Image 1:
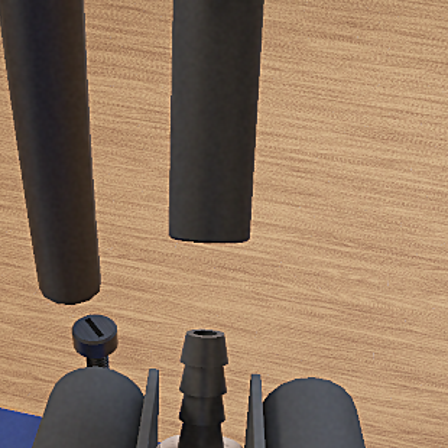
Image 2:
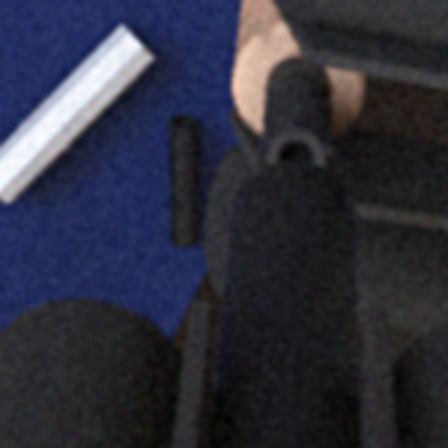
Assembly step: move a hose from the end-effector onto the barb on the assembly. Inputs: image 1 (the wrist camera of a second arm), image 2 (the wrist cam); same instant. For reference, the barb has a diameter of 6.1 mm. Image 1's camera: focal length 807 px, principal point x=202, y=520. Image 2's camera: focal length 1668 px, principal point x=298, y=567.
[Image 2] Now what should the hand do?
It's lined up and straight, so push it straight on.
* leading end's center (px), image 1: x=209, y=239
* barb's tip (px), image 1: x=205, y=333
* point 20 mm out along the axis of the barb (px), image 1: x=212, y=154
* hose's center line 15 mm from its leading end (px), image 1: x=214, y=94
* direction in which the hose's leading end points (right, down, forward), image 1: [-0.04, 0.91, 0.42]
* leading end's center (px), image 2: x=293, y=217
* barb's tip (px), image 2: x=296, y=157
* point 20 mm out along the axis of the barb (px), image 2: x=291, y=272
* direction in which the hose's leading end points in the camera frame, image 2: [0.01, -0.61, 0.79]
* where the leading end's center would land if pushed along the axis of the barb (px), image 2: x=295, y=157
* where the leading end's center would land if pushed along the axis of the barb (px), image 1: x=205, y=333
